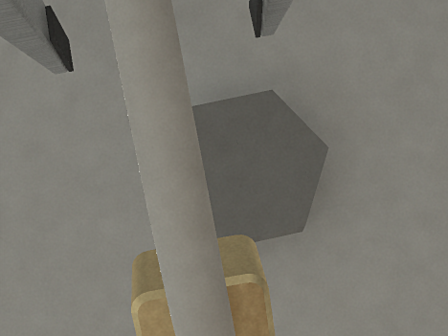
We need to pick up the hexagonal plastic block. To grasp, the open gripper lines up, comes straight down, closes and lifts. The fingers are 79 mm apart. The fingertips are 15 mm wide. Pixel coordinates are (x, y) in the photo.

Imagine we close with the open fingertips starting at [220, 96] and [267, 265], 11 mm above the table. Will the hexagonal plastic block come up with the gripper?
Yes.
